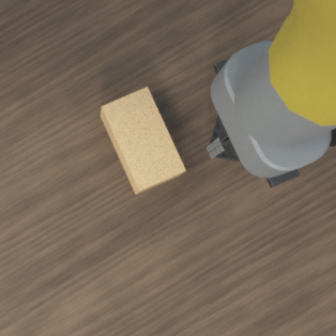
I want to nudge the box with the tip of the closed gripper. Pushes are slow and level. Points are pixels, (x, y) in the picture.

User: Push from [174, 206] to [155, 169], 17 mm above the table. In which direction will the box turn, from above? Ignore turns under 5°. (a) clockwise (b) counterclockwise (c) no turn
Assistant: c
